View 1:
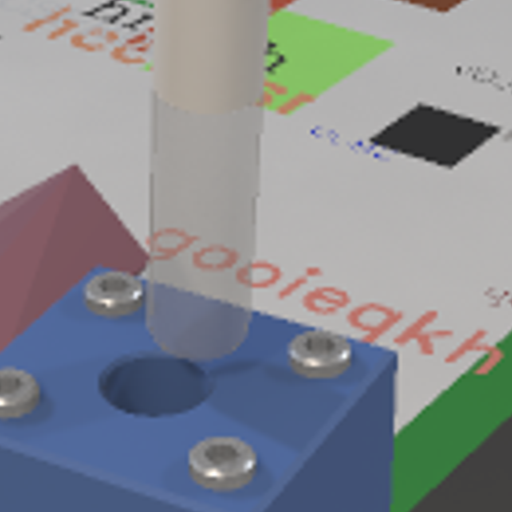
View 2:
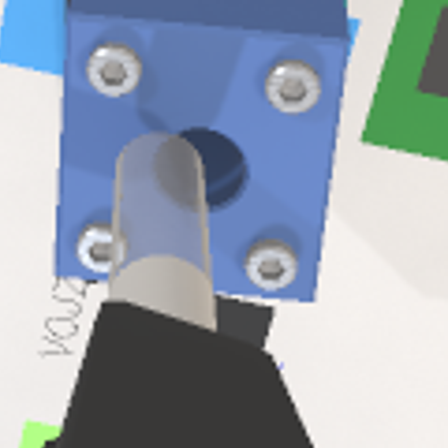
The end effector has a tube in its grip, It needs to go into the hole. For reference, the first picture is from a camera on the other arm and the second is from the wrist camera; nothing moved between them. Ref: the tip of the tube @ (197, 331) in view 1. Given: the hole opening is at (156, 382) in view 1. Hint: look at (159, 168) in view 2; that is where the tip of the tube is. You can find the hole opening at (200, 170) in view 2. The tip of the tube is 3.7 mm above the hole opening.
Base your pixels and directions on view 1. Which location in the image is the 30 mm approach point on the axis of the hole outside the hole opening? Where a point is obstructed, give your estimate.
(146, 91)
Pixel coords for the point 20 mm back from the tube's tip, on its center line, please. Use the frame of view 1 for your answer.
(205, 152)
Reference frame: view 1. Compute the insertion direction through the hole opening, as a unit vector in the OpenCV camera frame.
[0.02, 0.83, 0.55]
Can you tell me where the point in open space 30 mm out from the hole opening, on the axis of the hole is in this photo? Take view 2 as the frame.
(186, 343)
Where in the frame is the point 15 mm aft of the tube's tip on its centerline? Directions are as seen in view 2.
(160, 236)
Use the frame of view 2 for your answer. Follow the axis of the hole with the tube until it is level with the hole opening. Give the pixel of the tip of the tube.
(161, 151)
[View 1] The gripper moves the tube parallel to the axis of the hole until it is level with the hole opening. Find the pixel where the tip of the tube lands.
(198, 364)
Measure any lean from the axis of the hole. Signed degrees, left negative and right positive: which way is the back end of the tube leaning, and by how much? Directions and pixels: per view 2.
+3.7°
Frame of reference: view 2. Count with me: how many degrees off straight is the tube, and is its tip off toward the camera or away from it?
5.5 degrees, away from the camera.
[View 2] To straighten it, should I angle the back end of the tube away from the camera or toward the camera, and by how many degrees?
Away from the camera, 5.5 degrees
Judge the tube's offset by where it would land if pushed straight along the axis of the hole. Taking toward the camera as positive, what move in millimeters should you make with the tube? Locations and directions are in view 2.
-2 mm
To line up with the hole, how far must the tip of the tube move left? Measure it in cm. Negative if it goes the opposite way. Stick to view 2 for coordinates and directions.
-0.4
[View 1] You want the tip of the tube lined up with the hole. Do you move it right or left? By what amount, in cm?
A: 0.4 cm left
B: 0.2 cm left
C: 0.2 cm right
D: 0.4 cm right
A
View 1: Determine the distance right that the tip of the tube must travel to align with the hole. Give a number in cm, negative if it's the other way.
-0.4
